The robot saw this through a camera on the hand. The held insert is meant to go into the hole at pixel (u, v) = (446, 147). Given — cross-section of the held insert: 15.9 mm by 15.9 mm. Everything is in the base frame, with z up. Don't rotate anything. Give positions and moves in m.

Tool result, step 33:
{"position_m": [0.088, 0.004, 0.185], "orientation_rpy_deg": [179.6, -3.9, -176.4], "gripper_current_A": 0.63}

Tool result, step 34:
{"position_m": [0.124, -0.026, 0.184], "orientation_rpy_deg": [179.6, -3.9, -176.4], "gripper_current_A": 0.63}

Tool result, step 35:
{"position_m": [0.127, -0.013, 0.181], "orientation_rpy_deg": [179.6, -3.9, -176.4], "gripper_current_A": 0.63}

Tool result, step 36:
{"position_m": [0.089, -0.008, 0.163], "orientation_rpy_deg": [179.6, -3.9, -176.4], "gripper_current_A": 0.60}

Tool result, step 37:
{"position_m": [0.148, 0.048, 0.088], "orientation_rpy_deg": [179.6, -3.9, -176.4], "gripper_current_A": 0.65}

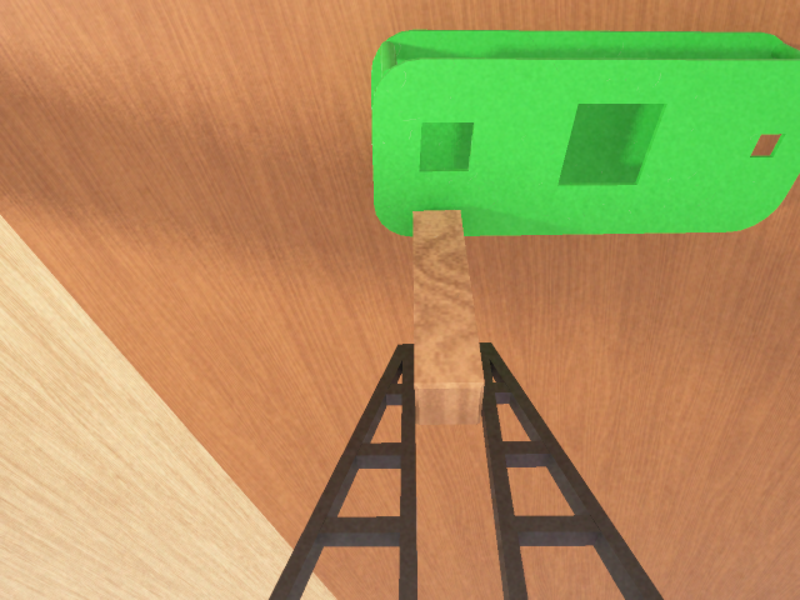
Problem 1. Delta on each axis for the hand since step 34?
[0.024, 0.074, -0.096]
